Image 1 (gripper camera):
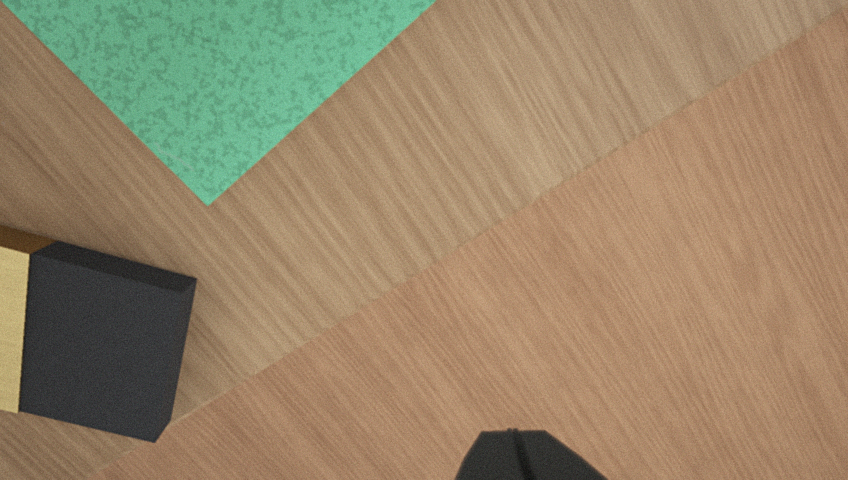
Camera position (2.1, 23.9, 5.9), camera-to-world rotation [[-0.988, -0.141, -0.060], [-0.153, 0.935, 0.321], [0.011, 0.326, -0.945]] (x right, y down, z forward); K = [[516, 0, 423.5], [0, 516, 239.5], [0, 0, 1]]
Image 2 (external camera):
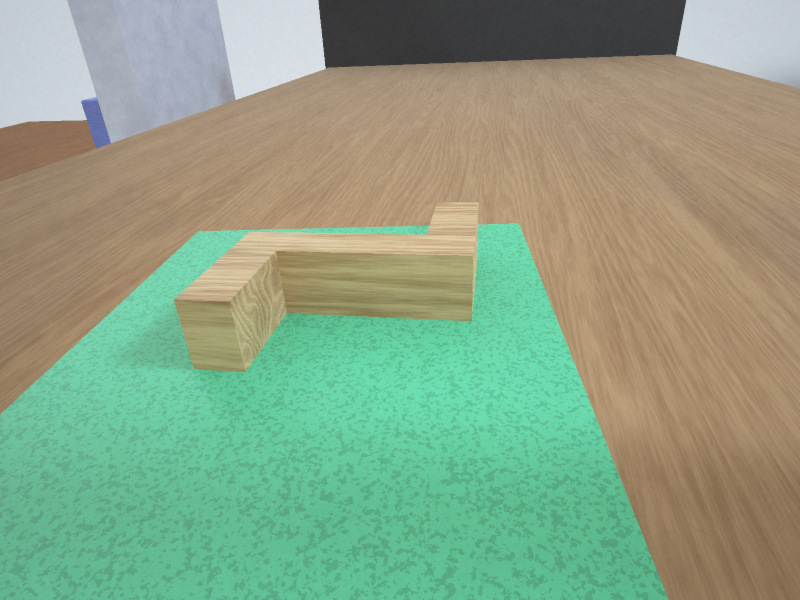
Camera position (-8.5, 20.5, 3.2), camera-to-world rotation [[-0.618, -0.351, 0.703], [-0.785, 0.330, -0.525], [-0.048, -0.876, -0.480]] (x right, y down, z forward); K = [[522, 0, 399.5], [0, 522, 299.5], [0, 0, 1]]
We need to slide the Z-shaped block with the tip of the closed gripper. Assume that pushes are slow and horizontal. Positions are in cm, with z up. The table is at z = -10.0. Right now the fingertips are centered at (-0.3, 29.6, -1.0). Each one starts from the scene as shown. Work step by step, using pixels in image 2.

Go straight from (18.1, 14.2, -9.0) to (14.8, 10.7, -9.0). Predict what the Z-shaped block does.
Center of mass: (355, 274)
Path: (196, 286) to (284, 286)
Looking along the push, its line passes 0.1 cm left of the center of mass.
That leaves almost no lever to turn it.
Answer: It slides along with almost no turn.

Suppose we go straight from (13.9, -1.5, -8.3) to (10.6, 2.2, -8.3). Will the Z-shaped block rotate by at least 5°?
Center of mass: (355, 274)
Path: (462, 220) to (457, 251)
Looking along the push, its line passes 4.9 cm left of the center of mass.
Pushing on the left turns it clockwise.
Answer: Yes

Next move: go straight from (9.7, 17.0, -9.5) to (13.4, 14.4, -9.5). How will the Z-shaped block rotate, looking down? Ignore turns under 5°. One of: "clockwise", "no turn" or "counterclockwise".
Center of mass: (355, 274)
Path: (201, 390) to (229, 329)
Looking along the push, its line passes 6.0 cm left of the center of mass.
Pushing on the left turns it clockwise.
Answer: clockwise

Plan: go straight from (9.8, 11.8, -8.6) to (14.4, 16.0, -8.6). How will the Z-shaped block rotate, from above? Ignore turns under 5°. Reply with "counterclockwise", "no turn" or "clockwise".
Center of mass: (355, 274)
Path: (311, 323) to (184, 317)
Looking along the push, its line passes 4.3 cm left of the center of mass.
Pushing on the left turns it clockwise.
Answer: clockwise

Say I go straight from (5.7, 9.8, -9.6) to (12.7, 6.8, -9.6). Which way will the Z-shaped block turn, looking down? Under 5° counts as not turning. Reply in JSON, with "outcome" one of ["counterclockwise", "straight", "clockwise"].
Center of mass: (355, 274)
Path: (406, 364) to (368, 285)
Looking along the push, its line passes 0.8 cm right of the center of mass.
Pushing on the right turns it counterclockwise.
Answer: {"outcome": "counterclockwise"}
